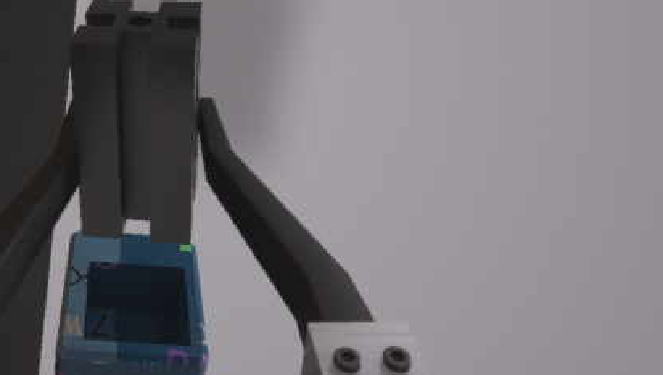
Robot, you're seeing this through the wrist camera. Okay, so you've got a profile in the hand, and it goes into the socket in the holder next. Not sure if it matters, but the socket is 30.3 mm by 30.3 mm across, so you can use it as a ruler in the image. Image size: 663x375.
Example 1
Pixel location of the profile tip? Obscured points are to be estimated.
(142, 205)
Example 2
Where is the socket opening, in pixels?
(137, 301)
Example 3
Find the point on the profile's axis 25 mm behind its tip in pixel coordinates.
(141, 133)
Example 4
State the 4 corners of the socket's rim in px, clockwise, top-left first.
(89, 261), (184, 267), (191, 346), (82, 339)
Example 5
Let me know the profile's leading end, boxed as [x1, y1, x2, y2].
[82, 172, 196, 245]
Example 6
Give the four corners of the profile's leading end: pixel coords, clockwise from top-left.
(102, 172), (196, 179), (190, 245), (82, 236)
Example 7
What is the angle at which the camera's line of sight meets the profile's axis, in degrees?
52°
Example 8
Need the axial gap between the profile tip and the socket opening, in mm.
27 mm
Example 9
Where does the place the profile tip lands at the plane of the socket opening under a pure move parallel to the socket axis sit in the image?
(134, 274)
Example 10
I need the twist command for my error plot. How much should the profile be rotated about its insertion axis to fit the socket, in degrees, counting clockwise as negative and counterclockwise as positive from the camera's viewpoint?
8°
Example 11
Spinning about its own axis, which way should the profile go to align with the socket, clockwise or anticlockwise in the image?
It should go anticlockwise.
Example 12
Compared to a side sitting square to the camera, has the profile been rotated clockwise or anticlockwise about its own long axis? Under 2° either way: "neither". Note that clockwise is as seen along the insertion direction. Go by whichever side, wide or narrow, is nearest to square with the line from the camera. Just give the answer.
clockwise
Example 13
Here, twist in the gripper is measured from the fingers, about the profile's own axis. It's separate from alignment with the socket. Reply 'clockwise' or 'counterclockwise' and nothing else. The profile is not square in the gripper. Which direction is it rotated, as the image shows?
clockwise
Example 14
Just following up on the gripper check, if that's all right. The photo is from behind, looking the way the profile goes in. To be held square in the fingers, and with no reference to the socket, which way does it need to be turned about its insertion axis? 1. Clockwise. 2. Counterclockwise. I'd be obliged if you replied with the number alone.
2
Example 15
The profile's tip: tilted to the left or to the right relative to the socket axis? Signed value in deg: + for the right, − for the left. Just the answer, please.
6
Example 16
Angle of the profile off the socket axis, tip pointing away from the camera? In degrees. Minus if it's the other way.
1
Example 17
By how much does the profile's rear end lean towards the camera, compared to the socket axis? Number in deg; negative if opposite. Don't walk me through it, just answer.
1
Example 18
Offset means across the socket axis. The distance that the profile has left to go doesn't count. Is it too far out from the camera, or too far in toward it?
Too far out from the camera, 10 mm.
